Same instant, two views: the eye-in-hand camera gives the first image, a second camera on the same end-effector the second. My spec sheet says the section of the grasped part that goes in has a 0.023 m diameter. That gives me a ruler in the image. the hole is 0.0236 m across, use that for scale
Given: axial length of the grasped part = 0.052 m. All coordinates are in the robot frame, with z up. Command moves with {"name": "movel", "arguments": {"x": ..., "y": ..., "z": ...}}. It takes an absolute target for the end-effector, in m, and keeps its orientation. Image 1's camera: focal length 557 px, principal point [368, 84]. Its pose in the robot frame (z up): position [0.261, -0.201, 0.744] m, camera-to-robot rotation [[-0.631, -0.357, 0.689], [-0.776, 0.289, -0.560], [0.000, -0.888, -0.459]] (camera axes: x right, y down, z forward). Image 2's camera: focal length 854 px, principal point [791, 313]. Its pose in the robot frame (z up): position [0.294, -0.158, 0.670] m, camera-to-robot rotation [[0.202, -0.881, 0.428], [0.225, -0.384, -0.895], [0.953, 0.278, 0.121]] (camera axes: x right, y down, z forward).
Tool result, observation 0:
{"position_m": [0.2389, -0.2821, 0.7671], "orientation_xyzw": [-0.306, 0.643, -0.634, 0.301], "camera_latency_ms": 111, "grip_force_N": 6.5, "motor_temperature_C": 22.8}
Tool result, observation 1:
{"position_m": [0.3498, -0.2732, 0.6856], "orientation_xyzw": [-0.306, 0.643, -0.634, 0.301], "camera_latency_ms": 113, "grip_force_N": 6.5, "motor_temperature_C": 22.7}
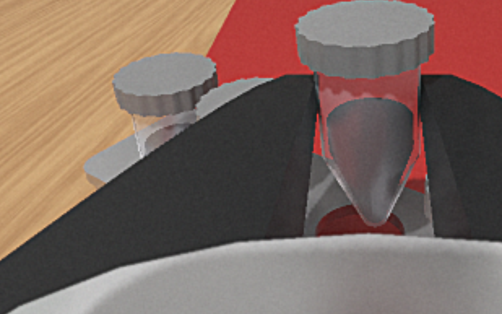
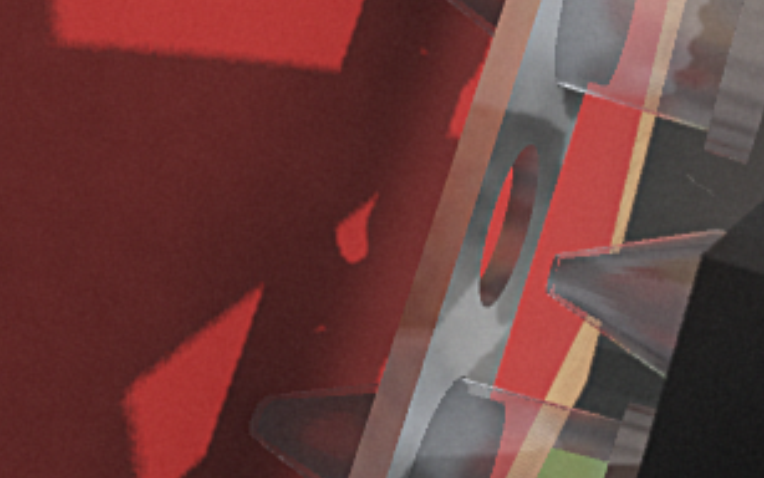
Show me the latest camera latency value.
113 ms
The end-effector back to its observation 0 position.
{"name": "movel", "arguments": {"x": 0.2389, "y": -0.2821, "z": 0.7671}}
